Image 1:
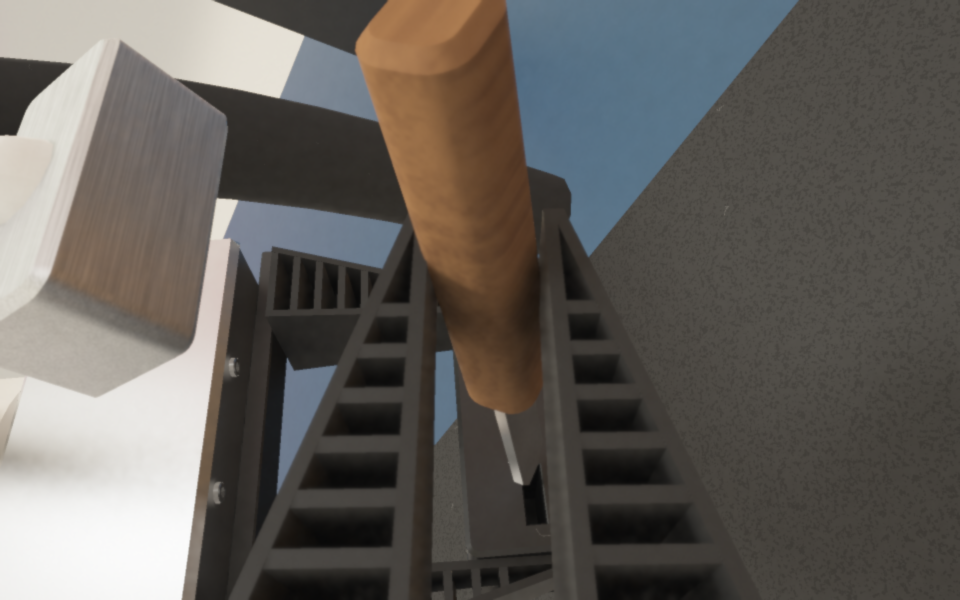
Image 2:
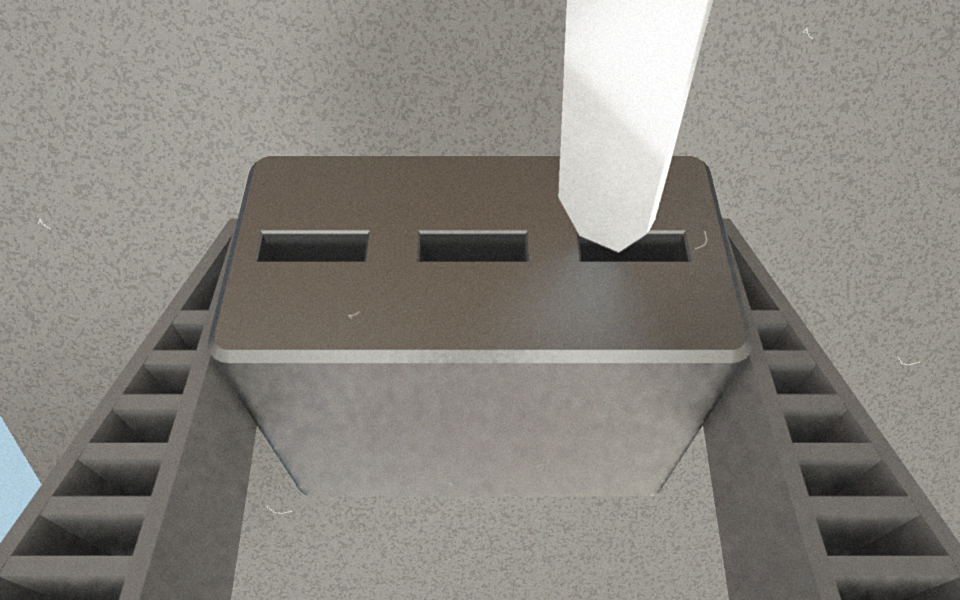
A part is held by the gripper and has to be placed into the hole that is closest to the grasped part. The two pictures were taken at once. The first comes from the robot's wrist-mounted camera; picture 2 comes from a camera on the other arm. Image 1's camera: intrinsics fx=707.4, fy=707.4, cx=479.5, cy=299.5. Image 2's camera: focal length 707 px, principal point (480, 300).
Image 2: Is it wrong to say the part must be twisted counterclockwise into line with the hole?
No
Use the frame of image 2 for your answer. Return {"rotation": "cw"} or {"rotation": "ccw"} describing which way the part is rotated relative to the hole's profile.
{"rotation": "cw"}
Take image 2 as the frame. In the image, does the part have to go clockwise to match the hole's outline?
No.
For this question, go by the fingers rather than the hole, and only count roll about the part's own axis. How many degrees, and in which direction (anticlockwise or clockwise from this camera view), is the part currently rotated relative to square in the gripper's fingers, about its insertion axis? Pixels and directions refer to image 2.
26°, clockwise
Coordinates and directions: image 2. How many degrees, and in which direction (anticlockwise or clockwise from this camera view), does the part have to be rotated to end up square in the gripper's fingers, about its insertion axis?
26°, anticlockwise
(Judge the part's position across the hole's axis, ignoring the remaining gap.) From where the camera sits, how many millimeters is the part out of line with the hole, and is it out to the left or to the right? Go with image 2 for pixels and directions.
4.5 mm, to the left
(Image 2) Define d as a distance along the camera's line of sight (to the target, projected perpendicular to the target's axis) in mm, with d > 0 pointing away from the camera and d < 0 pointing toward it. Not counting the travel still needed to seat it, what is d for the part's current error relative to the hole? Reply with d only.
-1.5
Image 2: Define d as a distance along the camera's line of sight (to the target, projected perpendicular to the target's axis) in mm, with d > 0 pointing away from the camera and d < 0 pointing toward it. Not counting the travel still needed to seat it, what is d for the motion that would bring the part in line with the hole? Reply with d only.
1.5
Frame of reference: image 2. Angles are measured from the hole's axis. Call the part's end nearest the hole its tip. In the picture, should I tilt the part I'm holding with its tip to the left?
Yes
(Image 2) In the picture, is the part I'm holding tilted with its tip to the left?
No
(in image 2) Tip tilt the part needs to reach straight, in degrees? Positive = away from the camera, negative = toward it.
-8°
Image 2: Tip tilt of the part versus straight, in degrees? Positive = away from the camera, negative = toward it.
+8°
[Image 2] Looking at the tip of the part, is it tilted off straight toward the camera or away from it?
Away
